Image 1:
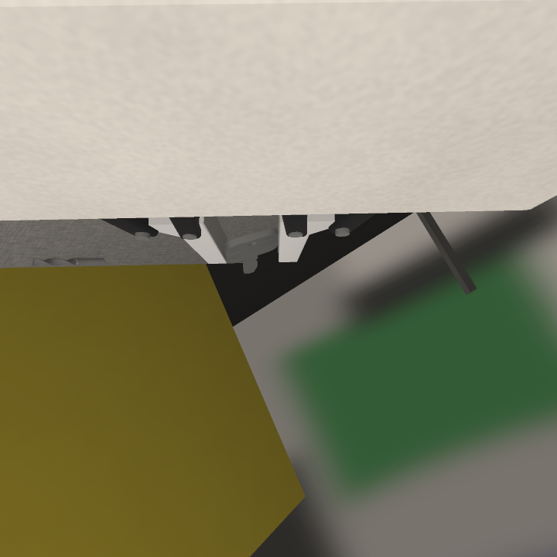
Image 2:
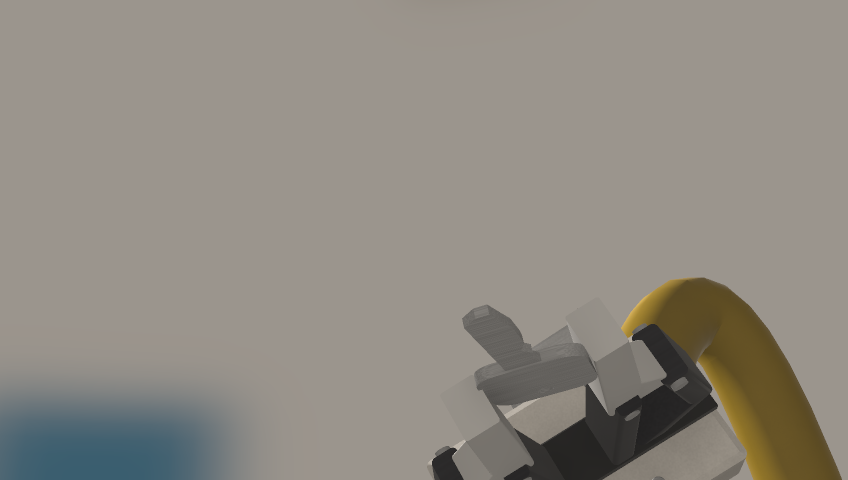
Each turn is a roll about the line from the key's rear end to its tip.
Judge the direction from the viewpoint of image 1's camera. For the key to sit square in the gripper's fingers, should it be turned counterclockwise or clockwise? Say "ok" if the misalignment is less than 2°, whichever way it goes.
Clockwise
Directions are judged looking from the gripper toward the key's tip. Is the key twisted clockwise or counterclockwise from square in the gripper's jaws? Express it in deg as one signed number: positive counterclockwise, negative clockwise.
18.0
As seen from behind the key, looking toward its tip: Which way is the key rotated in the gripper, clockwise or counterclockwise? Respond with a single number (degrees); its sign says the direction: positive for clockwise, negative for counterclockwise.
-18.0
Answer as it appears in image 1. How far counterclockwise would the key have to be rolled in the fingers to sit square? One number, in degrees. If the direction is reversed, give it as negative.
-18.0
